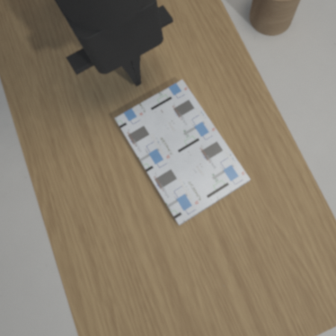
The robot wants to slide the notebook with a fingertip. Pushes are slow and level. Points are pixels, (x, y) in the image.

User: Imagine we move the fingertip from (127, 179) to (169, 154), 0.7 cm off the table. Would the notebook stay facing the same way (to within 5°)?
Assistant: Yes

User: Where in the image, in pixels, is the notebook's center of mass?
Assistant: (181, 149)
